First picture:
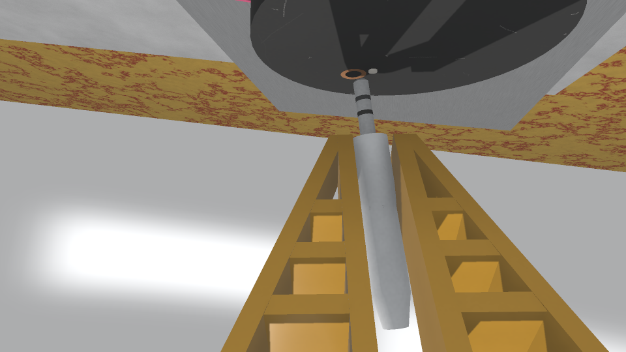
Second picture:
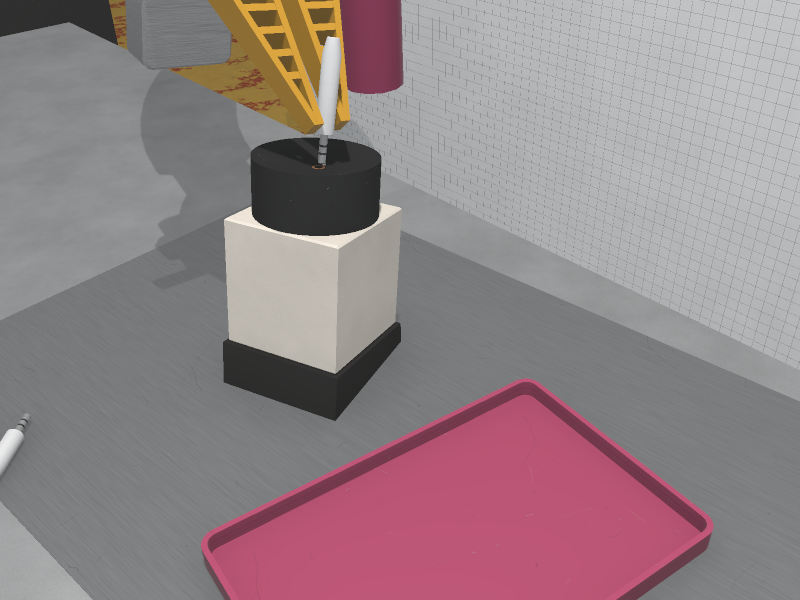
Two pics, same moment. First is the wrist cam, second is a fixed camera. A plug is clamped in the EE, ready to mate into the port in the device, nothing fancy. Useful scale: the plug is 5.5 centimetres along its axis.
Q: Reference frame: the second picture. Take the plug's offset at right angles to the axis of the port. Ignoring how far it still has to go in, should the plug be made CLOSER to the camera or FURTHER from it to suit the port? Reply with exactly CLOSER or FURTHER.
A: CLOSER

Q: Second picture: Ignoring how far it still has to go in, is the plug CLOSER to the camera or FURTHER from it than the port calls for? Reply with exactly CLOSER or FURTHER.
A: FURTHER

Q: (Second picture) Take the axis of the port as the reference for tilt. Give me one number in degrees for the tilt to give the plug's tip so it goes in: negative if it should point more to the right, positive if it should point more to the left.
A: -5°

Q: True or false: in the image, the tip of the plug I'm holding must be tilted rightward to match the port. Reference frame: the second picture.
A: True

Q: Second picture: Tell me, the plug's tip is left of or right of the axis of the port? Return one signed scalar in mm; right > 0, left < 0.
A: 1.3

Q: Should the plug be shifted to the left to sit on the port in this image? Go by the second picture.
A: Yes

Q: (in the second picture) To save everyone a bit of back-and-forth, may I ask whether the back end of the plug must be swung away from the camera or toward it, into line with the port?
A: Toward

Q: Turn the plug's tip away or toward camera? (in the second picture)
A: away
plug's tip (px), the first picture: (360, 80)
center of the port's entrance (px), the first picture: (353, 74)
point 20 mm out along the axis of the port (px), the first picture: (355, 158)
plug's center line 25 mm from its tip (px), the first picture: (375, 186)
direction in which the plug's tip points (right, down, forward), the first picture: [-0.11, -0.98, 0.19]
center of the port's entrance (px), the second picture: (318, 167)
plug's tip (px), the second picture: (321, 163)
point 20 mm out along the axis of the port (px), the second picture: (319, 123)
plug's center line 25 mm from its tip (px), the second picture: (326, 108)
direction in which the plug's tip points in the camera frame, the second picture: [-0.13, 0.92, 0.37]
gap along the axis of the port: 1.6 mm
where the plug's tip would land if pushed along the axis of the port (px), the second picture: (321, 166)
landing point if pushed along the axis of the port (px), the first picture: (360, 73)

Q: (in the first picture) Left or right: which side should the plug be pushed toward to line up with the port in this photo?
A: left

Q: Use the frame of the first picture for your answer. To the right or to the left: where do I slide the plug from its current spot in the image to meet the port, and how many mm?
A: To the left, 1.6 mm
